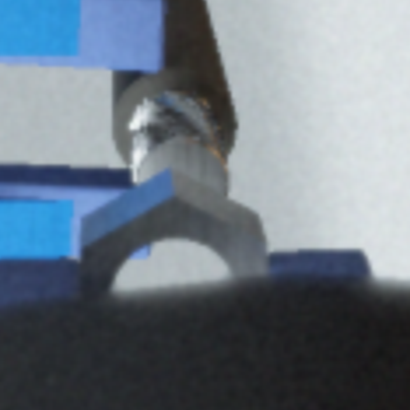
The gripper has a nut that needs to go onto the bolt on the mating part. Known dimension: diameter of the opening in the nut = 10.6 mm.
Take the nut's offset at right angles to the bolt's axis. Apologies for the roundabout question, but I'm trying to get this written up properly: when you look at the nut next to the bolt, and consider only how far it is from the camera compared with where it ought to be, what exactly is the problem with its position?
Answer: It's too far from the camera
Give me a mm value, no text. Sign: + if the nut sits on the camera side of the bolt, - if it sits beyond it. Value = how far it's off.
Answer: -1.6
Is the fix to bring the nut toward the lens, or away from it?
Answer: Toward the lens, 1.6 mm.
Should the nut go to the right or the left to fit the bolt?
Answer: It should go to the right.
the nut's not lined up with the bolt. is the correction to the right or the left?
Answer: to the right
